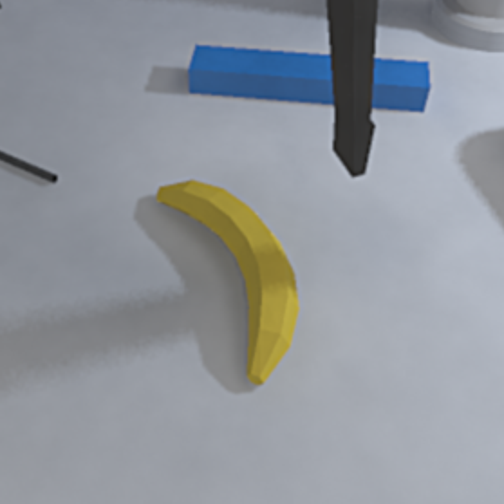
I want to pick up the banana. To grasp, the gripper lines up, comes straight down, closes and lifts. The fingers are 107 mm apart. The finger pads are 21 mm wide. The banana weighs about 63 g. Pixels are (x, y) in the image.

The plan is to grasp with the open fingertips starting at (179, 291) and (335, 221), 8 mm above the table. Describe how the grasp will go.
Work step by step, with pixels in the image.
Way in: clear.
The fingers overlap it by 16 mm from their tips.
Width at the pads: 31 mm
Once gripped, the pads press on it about 5° from head-on.
Weight: about 63 g
Center of mass: (244, 255), 8 mm horizontally from the middle of where it's gripped
The pads can hold that.
Answer: It's held firmly, and lifts cleanly.
